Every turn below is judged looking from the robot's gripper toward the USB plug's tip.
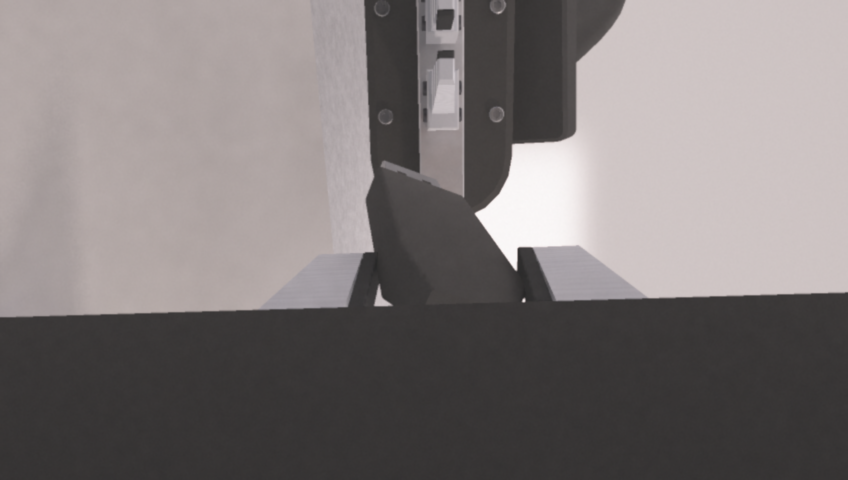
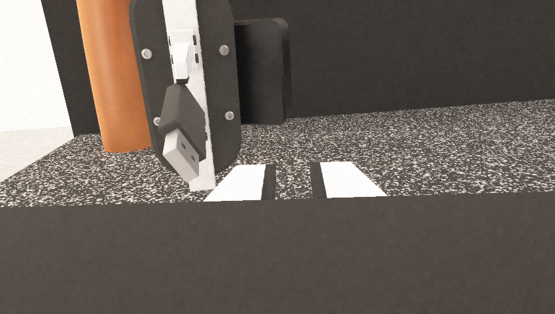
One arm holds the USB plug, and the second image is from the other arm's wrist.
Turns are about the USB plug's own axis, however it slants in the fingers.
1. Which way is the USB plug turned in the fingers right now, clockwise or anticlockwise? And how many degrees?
clockwise, 25.8°
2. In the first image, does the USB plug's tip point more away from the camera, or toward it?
away
